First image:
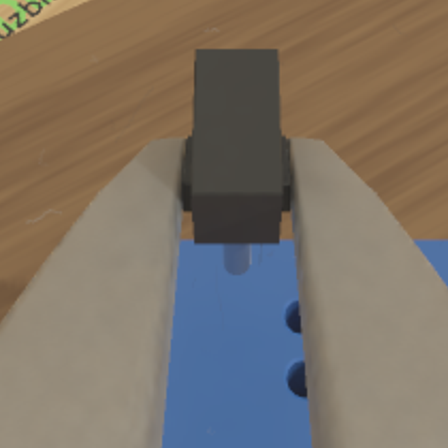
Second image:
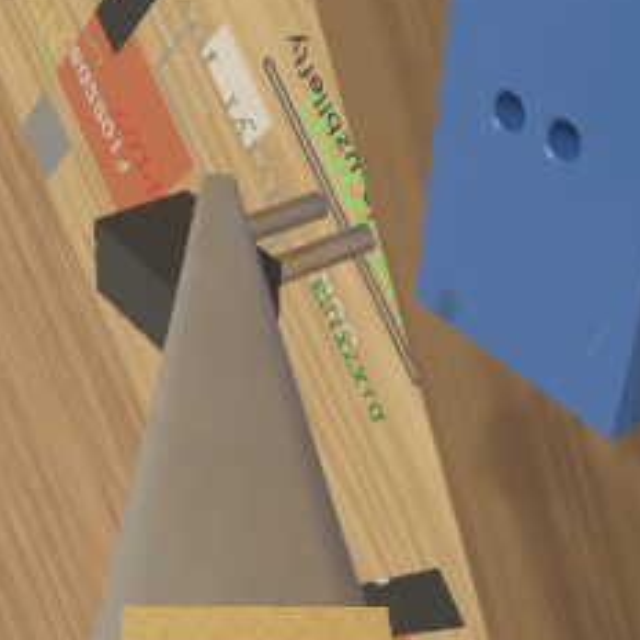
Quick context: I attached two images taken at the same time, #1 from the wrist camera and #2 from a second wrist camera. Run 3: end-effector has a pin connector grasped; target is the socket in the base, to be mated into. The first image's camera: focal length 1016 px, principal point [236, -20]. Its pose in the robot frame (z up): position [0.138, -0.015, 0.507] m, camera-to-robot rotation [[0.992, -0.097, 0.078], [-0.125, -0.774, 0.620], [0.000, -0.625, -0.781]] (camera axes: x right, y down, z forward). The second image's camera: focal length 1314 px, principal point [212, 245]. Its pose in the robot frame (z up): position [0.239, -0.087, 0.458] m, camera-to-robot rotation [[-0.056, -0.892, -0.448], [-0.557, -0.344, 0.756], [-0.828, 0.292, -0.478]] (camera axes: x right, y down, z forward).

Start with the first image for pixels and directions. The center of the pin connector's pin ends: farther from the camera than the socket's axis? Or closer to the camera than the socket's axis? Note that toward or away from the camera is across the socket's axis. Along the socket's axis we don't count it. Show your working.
The first image: leading end at [236, 230], socket at [303, 346]
The second image: leading end at [342, 220], socket at [533, 127]
Let g be the gap along the axis, d the offset away from the first image's camera, and s the offset to the right in the first image
s ≈ -13.8 mm
In the first image it looks 17.0 mm out along the axis: 0.33 g + 0.94 d + 0.09 s = 17.0
In the second image it looks 32.8 mm out along the axis: 0.73 g + 0.5 d - 0.46 s = 32.8
Solving: g = 30.2 mm, d = 8.8 mm
=> farther
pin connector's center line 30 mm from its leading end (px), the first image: [236, 145]
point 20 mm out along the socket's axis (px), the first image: [309, 307]
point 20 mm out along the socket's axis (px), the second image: [440, 159]
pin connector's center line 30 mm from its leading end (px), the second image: [185, 277]
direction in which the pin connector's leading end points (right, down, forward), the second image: [0.83, -0.29, 0.48]
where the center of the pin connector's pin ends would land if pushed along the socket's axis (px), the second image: [478, 171]
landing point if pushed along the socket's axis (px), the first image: [236, 294]
